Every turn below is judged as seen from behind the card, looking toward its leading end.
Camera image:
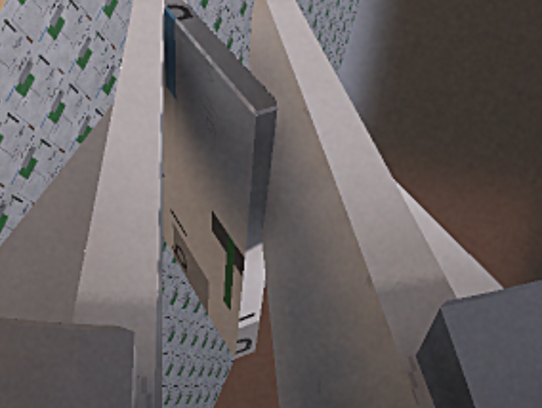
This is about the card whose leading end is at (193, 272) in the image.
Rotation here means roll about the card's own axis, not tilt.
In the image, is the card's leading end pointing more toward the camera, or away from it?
Away
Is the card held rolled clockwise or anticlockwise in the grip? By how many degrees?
22° anticlockwise
